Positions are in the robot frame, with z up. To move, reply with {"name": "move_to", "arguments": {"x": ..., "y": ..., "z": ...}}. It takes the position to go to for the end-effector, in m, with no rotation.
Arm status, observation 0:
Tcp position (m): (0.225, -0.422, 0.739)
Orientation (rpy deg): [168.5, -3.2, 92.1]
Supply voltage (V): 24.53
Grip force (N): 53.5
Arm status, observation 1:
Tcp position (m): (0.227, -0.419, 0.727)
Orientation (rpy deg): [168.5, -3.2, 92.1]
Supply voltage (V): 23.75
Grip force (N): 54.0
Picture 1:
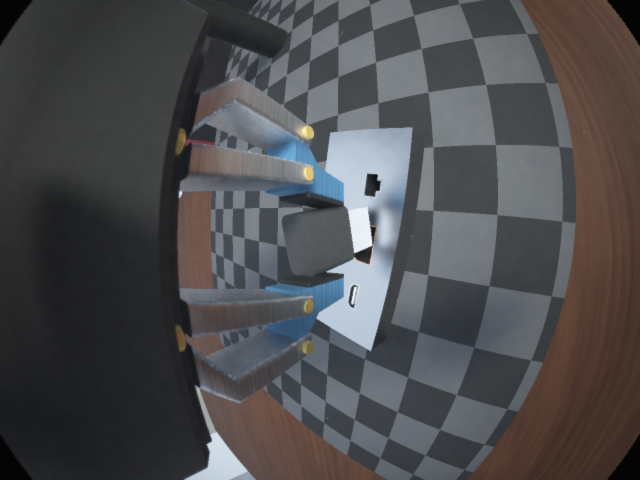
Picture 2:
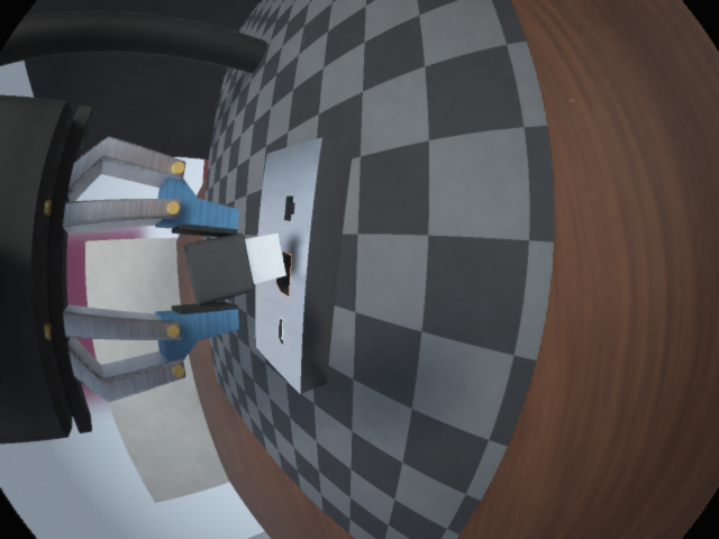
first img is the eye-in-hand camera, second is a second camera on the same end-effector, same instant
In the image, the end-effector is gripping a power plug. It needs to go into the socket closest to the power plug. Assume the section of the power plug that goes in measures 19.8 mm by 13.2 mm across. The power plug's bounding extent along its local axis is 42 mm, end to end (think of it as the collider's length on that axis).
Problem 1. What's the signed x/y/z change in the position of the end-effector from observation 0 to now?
(0.002, 0.003, -0.012)
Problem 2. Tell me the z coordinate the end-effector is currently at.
0.727
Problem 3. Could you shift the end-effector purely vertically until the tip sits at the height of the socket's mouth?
{"name": "move_to", "arguments": {"x": 0.227, "y": -0.419, "z": 0.723}}
